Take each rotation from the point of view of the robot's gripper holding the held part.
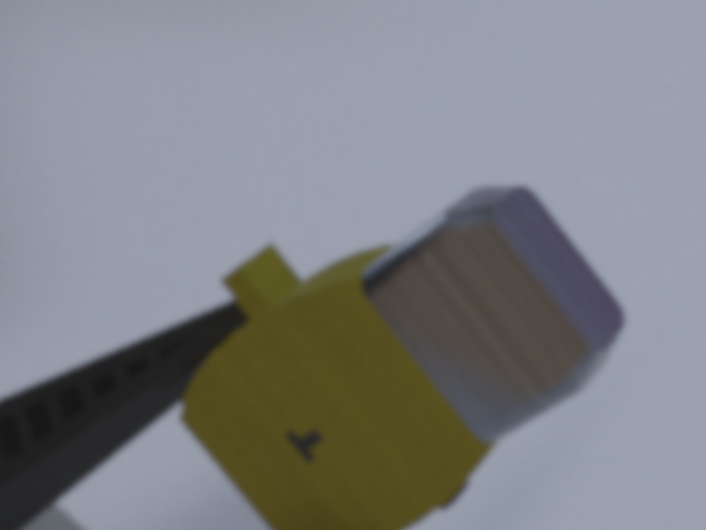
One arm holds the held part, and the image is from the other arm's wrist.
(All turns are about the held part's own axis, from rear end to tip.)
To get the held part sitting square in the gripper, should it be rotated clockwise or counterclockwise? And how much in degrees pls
27° counterclockwise
